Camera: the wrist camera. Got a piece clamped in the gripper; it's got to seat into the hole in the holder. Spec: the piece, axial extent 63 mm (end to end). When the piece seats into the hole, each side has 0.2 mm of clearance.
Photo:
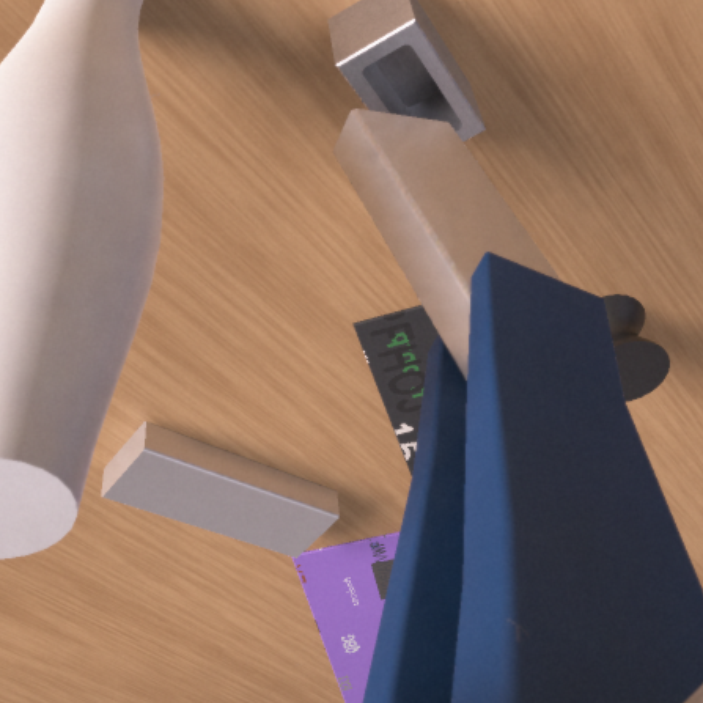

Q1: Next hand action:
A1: Tilt the piece's tail end 14° left and 10° closer to the camera, pivoting on its tip. Twist it 36° clockwise, as seen from its tail end. Shift the piece 5.9 mm right and 1.1 mm farther from the camera. Then slide it straight in.

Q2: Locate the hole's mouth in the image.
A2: (413, 99)

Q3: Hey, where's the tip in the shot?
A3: (393, 138)

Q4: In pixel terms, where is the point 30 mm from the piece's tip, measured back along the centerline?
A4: (458, 239)

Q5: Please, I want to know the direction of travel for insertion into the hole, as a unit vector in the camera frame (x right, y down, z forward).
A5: [-0.20, -0.64, 0.74]

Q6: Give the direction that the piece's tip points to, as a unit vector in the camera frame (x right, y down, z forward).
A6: [-0.45, -0.68, 0.58]

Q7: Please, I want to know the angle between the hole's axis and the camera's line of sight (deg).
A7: 31°

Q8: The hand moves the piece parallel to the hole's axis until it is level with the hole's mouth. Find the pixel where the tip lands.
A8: (384, 101)

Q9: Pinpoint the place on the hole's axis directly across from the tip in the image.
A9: (423, 136)

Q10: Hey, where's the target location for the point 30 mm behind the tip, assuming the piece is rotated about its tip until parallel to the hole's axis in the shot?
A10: (414, 231)
